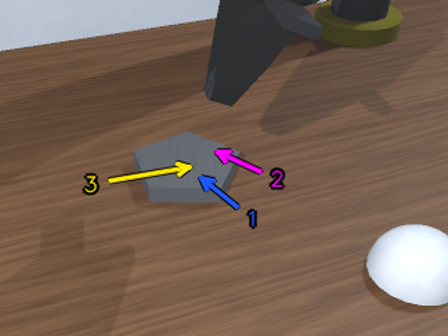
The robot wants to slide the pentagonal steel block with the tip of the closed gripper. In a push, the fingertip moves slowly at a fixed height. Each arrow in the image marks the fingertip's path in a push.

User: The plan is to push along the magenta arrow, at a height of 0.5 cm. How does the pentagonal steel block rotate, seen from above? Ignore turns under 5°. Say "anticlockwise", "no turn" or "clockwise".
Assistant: anticlockwise
